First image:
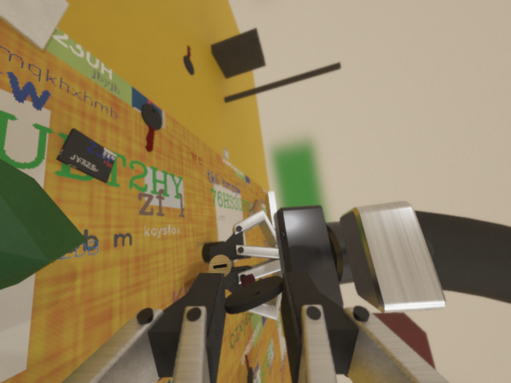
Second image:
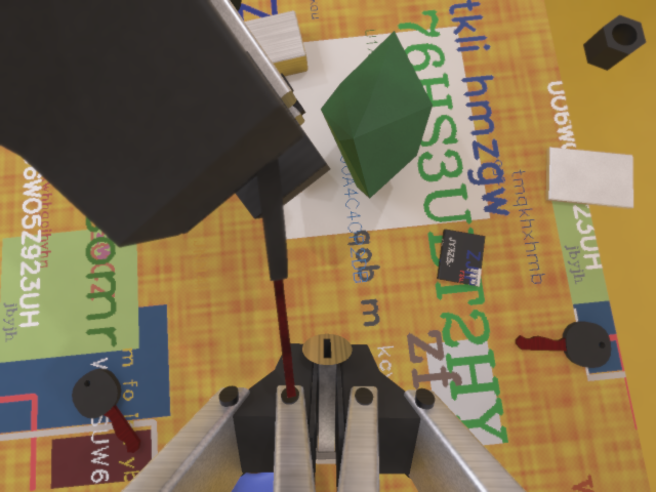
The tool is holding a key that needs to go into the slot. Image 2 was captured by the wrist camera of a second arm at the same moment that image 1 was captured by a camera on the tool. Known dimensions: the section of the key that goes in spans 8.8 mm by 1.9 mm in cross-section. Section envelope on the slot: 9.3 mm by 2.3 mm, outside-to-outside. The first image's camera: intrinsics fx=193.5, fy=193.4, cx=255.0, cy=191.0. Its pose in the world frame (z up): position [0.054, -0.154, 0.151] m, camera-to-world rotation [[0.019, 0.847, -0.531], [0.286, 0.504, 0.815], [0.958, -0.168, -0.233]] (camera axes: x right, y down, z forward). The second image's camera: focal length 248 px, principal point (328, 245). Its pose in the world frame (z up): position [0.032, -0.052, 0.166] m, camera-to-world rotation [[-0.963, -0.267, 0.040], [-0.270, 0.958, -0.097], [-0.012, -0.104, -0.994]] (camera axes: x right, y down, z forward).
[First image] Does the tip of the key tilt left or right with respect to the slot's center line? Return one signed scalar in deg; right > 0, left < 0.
-4

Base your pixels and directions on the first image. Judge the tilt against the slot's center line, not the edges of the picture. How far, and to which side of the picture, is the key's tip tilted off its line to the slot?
4° to the left

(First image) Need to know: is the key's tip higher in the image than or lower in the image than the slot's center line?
Lower

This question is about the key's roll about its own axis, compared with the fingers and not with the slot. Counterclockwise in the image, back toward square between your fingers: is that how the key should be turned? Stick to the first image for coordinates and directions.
No

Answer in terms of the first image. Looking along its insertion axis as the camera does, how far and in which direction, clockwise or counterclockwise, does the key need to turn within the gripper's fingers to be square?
It needs to turn 21° clockwise in the fingers.

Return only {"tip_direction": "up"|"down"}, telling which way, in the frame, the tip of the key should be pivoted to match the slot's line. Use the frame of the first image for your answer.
{"tip_direction": "down"}

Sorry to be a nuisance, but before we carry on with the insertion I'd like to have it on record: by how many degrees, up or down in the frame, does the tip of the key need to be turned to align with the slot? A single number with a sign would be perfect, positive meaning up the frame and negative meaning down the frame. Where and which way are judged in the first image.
-3°

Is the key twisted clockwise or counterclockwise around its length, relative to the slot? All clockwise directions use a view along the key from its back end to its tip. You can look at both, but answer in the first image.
Counterclockwise
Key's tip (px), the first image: (246, 276)
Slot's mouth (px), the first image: (220, 266)
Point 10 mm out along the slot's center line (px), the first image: (218, 267)
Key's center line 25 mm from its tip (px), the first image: (250, 284)
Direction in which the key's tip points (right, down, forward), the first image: [-0.12, 0.26, 0.96]
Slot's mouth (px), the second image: (327, 347)
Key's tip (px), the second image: (290, 391)
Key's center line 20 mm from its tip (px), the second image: (282, 316)
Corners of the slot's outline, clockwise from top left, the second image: (323, 338), (330, 338), (331, 358), (323, 358)
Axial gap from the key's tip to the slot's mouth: 0.3 mm
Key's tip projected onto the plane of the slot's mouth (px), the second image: (290, 392)
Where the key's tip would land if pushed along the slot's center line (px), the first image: (246, 276)

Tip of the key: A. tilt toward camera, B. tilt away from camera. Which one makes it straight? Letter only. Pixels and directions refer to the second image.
A
